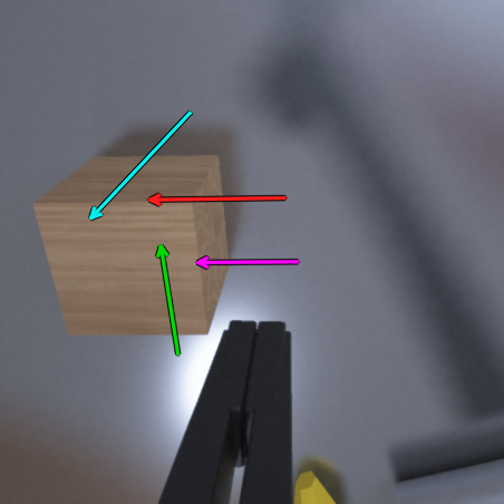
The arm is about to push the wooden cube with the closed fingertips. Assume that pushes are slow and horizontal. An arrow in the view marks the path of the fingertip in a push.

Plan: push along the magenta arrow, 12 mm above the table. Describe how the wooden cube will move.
It slides, and turns clockwise by about 15° (seen from above).
